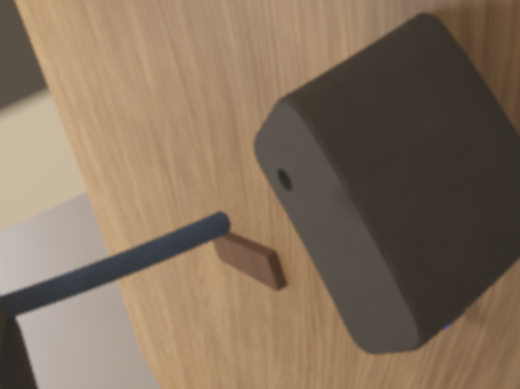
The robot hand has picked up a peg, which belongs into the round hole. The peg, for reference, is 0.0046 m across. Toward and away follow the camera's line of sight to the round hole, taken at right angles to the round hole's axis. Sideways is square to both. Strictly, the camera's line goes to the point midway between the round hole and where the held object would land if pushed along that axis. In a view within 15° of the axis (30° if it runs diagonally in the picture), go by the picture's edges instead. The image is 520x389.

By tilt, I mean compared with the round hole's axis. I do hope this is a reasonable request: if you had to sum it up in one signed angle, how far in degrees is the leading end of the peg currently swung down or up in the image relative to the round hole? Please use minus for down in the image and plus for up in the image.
-5°

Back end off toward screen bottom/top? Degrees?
Toward screen top, 5°

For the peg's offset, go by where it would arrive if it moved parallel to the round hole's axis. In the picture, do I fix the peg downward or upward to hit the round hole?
Fix it upward in the picture.

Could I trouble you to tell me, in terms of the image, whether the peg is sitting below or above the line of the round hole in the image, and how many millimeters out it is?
Below, 1.2 mm
